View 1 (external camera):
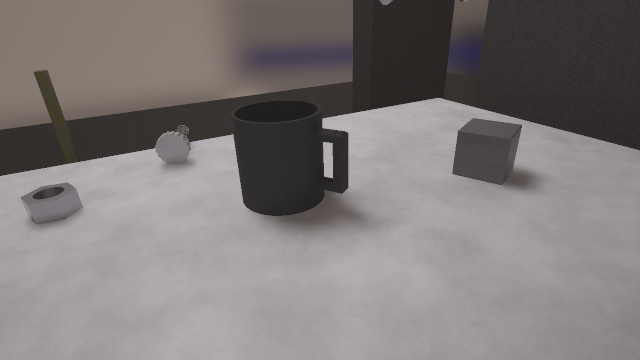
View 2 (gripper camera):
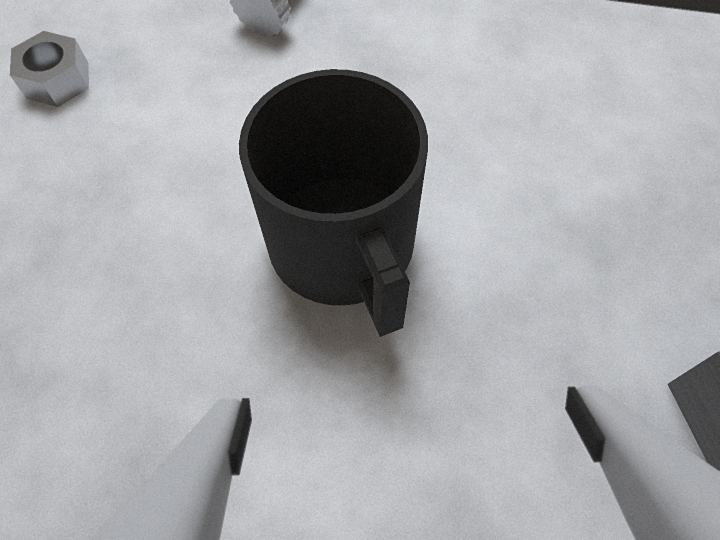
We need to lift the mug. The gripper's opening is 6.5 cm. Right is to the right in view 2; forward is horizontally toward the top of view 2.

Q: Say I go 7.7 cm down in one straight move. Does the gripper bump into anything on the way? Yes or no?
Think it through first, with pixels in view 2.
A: Path of the gripper's tip: (408, 402) to (393, 464)
Height above the table: 16.8 cm to 9.1 cm
Nothing is in the way.
Answer: No
